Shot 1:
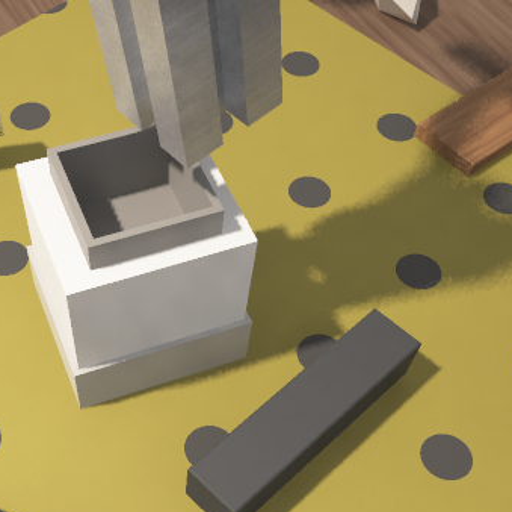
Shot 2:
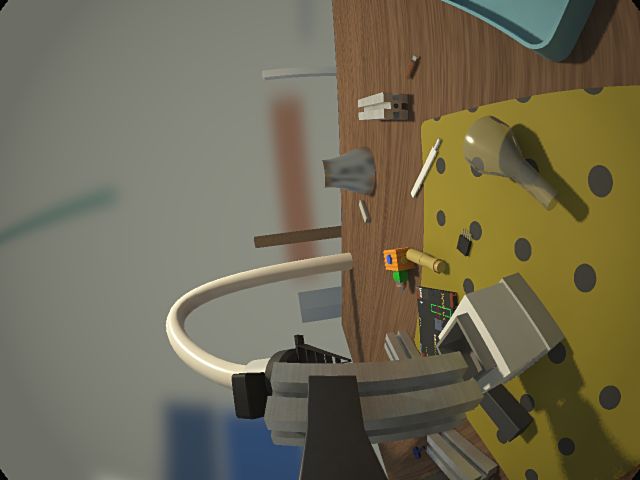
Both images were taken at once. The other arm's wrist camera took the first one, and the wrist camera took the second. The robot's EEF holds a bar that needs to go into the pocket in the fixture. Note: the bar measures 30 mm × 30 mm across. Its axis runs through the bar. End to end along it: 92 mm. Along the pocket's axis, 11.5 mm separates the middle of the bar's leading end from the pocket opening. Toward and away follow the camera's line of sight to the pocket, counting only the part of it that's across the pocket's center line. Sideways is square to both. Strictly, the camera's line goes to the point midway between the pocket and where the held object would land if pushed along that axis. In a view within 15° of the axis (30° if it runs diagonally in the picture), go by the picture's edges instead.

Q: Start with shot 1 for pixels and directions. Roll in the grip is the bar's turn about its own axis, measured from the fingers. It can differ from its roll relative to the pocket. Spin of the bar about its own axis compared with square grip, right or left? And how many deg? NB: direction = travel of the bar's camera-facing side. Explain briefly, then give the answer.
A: Across its tip, its midline runs from (151, 138) to (243, 74)
Square in the fingers, that would run from (151, 138) to (243, 74)
So it's rolled about 0°
Answer: 0°
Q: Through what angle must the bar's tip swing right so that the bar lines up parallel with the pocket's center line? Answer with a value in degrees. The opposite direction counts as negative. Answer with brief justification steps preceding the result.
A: Tip at (197, 106)
20 mm back along its center line: (187, 32)
If it were straight, that would be at (202, 30)
The difference has a component of 14.9 px left
At about 4.37 px/mm, that's 14.9 / 4.37 = 3.4 mm
Its rear end leans asin(3.4 / 20) = 10° that way, so its tip points right
Answer: -10
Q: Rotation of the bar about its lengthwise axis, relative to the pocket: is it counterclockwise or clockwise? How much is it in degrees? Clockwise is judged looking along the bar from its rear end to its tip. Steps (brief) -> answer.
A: Across its tip, its midline runs from (151, 138) to (243, 74)
Matched to the pocket, that would run from (143, 128) to (252, 84)
So it's rolled about 17° counterclockwise
Answer: 17° counterclockwise
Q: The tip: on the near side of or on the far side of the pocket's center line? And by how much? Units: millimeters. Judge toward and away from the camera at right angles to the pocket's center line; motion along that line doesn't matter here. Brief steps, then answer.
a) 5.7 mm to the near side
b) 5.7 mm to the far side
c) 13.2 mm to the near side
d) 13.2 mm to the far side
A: Shot 1: tip at (197, 106), pocket at (133, 178)
Shot 2: tip at (460, 390), pocket at (457, 357)
Let g be the gap along the axis, d the offset away from shot 1's camera, and s the offset to the right in shot 1
s ≈ 16.4 mm
In shot 1 it looks 16.7 mm out along the axis: 0.73 g + 0.68 d - 0.04 s = 16.7
In shot 2 it looks 3.7 mm out along the axis: 0.85 g - 0.53 d + 0.06 s = 3.7
Solving: g = 11.4 mm, d = 13.2 mm
Answer: d
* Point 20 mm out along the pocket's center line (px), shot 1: (130, 112)
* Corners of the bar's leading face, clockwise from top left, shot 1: (117, 109), (207, 48), (282, 102), (187, 169)
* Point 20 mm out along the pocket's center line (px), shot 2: (428, 368)
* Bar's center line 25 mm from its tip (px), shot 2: (416, 399)
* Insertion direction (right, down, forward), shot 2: [0.99, -0.13, 0.11]
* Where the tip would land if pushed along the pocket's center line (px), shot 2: (476, 382)
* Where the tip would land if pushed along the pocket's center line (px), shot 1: (195, 143)
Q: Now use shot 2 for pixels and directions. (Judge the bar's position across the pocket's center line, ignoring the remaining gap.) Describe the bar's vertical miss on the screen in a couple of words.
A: Too far down
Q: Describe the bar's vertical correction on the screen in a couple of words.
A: Move it up
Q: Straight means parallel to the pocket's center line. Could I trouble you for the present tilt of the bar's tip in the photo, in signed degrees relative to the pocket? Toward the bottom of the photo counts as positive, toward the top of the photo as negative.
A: +10°
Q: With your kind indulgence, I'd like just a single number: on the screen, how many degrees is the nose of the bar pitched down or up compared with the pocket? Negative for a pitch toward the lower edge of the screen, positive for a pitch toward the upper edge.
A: -10°
